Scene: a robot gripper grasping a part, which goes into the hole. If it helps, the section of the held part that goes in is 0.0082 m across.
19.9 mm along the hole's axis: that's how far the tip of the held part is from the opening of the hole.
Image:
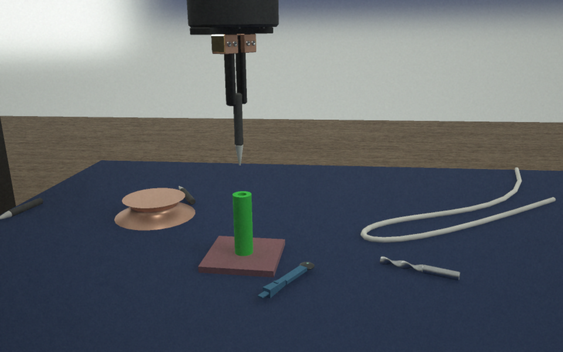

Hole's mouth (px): (242, 194)
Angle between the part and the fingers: 0 degrees
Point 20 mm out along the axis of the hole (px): (241, 174)
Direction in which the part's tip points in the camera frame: [0.01, 0.96, 0.29]
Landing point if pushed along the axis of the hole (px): (240, 184)
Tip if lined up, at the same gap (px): (241, 174)
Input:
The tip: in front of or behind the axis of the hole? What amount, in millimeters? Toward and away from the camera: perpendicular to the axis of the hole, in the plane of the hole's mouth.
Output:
Can't tell exactly from this view: somewhere between 25.0 mm behind and 38.0 mm behind. I'd look again from closer, or from another side.
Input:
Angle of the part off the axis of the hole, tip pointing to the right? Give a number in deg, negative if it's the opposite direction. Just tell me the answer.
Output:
0
